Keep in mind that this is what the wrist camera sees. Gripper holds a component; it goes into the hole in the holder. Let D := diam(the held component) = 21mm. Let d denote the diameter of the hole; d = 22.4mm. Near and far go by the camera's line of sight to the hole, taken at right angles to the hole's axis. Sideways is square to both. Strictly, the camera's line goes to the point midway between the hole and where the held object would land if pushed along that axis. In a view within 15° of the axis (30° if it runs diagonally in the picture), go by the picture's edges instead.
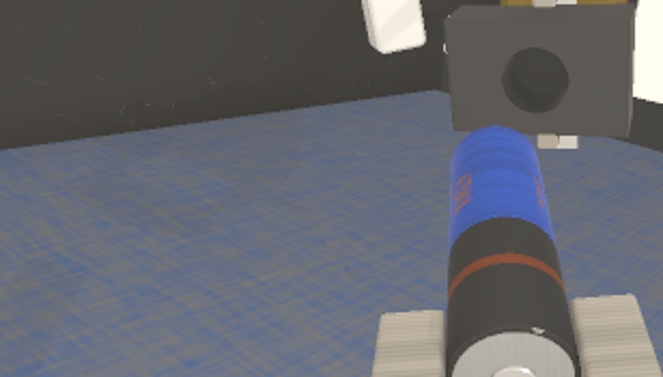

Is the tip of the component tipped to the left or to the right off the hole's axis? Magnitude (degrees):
left, 16°

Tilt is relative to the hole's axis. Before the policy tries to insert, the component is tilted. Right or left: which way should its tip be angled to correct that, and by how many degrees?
Right, 16 degrees

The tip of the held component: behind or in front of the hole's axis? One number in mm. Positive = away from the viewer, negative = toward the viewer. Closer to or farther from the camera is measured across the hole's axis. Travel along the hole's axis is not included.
-3.8

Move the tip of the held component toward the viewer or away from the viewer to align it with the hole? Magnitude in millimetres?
away, 3.8 mm

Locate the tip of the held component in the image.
[494, 165]

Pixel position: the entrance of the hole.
[534, 81]

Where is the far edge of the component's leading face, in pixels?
[475, 199]

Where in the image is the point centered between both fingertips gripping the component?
[508, 319]

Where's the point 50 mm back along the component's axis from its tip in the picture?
[506, 297]

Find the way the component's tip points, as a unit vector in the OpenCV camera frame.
[-0.01, -0.50, 0.87]

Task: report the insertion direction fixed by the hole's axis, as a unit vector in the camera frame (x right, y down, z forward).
[0.27, -0.45, 0.85]

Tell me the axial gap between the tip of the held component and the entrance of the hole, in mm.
68.7 mm

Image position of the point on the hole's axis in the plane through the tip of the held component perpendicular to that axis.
[480, 172]

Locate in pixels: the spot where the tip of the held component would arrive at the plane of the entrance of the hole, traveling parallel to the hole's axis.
[545, 74]

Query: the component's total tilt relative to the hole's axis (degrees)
17°
